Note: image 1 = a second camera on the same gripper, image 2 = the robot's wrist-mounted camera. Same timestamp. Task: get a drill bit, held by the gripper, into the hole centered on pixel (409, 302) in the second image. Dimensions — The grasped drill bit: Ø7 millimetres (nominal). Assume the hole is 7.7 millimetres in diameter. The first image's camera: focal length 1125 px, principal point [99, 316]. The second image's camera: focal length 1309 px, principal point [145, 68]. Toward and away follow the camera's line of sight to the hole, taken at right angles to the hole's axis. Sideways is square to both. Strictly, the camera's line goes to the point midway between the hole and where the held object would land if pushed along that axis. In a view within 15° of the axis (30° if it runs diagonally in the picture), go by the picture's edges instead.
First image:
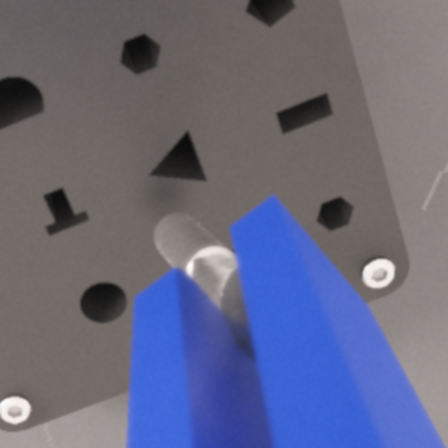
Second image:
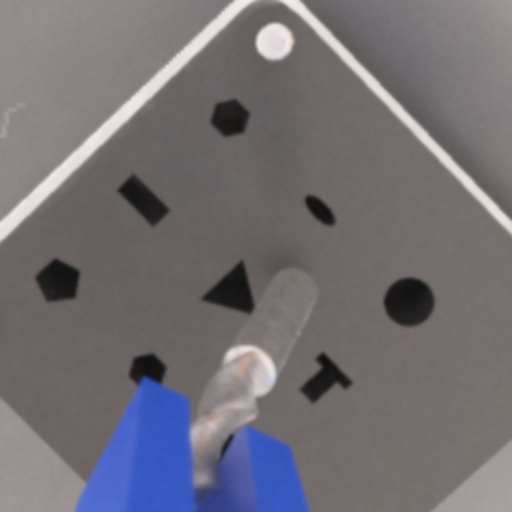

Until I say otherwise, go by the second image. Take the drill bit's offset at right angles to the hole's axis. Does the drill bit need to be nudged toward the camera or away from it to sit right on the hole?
Away from it
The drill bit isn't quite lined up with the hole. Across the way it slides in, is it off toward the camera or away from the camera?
toward
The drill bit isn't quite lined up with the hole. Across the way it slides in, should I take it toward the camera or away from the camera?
away
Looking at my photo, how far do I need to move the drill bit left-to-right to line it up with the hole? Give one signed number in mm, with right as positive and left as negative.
+14.8 mm
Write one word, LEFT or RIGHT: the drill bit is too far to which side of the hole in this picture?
LEFT
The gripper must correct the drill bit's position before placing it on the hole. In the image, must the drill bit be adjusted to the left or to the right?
To the right
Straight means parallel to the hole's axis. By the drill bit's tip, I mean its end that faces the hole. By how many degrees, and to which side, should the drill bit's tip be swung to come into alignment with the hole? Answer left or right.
18 degrees, left
